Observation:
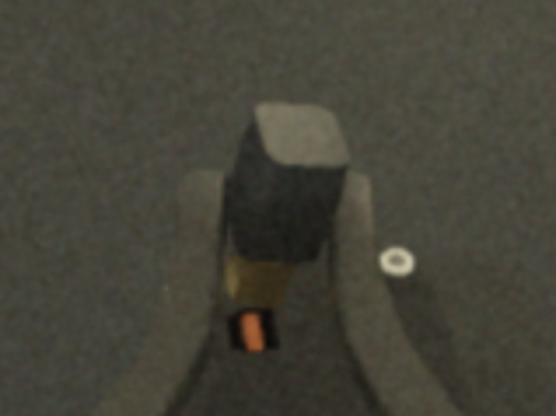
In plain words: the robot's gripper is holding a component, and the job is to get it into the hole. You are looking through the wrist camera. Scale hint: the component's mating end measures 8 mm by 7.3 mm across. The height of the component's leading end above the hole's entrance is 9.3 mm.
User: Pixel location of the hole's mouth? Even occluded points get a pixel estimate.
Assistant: [252, 329]

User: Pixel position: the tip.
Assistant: [252, 287]

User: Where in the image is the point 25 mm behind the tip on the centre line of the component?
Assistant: [293, 159]

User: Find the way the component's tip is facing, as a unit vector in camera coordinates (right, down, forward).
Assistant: [-0.23, 0.69, 0.68]

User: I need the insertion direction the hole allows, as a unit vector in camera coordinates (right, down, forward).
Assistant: [0.00, 0.62, 0.79]

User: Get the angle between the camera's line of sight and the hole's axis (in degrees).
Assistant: 32°

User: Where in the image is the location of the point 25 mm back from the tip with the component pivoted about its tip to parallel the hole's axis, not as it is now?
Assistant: [248, 173]

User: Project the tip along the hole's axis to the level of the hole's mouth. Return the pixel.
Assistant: [253, 321]

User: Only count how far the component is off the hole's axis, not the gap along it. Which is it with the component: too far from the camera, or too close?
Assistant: Too far from the camera, 1.4 mm.

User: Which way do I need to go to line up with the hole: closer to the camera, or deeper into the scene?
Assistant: Closer to the camera.

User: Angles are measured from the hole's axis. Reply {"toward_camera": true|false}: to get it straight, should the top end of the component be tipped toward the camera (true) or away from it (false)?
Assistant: {"toward_camera": true}

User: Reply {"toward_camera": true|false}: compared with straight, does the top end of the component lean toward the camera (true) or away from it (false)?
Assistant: {"toward_camera": false}

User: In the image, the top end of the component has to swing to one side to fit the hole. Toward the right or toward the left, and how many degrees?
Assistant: Toward the left, 14°

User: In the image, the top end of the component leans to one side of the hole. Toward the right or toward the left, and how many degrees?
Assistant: Toward the right, 14°
